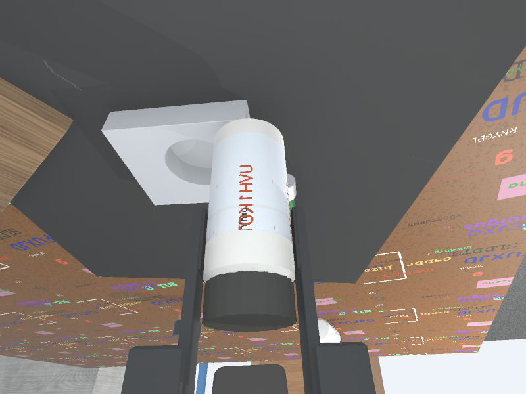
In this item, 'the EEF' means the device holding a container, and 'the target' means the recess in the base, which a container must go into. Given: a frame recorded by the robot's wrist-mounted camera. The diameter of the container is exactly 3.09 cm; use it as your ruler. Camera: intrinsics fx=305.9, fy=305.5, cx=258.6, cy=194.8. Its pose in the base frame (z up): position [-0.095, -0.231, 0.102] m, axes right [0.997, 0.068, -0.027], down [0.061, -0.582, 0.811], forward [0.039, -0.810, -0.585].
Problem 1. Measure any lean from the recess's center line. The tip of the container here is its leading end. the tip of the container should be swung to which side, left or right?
right
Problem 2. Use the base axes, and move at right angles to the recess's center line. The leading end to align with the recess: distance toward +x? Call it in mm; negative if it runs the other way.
-24.8
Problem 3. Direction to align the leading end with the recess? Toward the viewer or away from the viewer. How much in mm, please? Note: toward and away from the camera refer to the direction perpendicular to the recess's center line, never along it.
away, 25.5 mm
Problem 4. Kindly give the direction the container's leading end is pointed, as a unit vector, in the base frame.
[-0.05, 0.05, -1.00]
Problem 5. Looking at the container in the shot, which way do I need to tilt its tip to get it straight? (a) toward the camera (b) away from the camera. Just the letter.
b
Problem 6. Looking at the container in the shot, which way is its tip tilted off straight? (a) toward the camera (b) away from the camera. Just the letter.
a
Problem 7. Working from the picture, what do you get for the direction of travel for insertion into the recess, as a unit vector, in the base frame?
[0.00, 0.00, -1.00]
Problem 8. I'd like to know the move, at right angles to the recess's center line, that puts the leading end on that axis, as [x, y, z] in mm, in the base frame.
[-24.8, -22.7, 0.0]
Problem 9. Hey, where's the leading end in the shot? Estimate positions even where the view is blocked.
(249, 141)
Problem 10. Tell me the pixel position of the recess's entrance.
(199, 164)
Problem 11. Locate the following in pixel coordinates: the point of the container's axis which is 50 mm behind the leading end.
(249, 244)
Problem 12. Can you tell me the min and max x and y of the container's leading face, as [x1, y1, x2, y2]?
[219, 118, 278, 160]
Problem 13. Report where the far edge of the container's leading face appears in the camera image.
(244, 159)
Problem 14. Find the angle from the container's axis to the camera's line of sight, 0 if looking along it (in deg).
47°
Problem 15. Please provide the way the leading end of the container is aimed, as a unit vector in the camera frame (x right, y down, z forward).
[-0.02, -0.84, 0.54]
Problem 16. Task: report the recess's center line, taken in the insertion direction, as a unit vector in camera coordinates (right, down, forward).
[0.03, -0.81, 0.58]
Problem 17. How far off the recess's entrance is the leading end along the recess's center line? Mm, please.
4.3 mm
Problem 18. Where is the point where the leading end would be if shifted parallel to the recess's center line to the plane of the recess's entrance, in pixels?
(249, 134)
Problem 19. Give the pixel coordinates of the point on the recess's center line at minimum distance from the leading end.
(198, 170)
